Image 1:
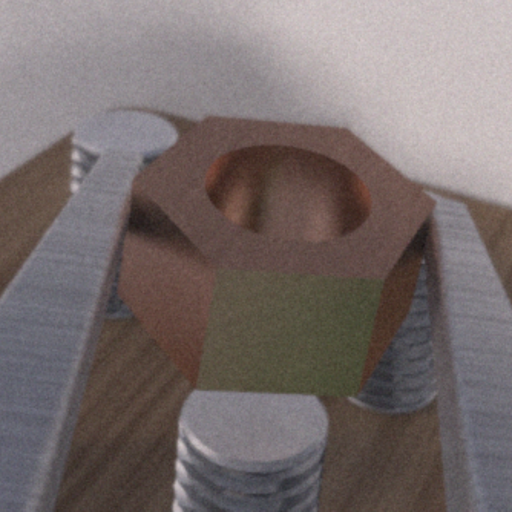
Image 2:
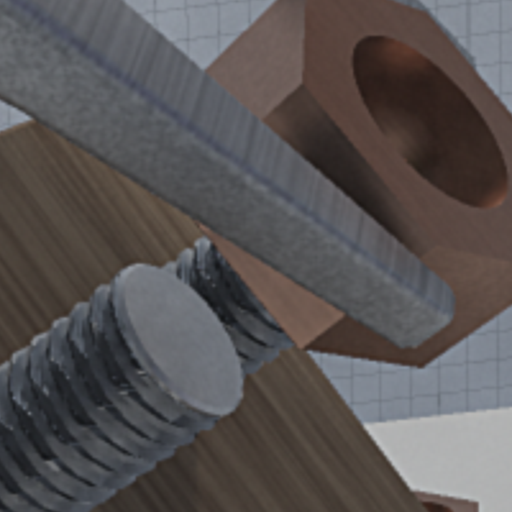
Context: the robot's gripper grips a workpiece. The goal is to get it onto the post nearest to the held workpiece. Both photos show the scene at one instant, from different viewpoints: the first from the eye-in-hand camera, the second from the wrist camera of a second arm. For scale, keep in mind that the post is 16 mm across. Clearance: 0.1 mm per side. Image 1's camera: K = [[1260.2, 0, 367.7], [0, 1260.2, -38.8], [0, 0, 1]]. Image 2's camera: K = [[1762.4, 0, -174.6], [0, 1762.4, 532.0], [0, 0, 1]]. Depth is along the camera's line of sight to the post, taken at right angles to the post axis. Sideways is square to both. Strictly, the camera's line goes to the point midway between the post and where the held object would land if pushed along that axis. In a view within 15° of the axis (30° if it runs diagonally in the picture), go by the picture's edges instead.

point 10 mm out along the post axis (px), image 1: [263, 332]
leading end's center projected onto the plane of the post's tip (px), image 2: [172, 324]
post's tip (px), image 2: [184, 335]
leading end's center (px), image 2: [301, 228]
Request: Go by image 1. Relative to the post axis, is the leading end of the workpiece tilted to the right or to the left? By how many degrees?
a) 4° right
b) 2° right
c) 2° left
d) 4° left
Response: d
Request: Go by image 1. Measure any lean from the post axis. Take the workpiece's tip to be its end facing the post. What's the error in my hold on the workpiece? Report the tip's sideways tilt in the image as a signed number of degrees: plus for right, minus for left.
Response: -4°
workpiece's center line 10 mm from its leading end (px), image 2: [395, 150]
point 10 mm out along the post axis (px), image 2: [274, 269]
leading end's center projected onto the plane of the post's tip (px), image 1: [254, 423]
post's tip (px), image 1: [255, 413]
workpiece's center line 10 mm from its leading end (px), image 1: [282, 221]
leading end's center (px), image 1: [266, 304]
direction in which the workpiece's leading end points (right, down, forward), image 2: [-0.53, 0.47, 0.71]
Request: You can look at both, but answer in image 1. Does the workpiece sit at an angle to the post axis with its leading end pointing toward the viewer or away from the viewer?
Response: away
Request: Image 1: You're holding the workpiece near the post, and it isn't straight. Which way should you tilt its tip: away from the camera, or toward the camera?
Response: toward
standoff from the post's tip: 14.2 mm
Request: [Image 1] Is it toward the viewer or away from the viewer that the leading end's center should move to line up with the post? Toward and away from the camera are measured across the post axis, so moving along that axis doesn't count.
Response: away
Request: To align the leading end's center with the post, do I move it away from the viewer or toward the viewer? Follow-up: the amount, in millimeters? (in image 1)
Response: away, 1.5 mm
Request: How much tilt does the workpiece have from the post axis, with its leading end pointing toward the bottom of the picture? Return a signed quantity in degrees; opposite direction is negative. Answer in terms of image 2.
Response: 3
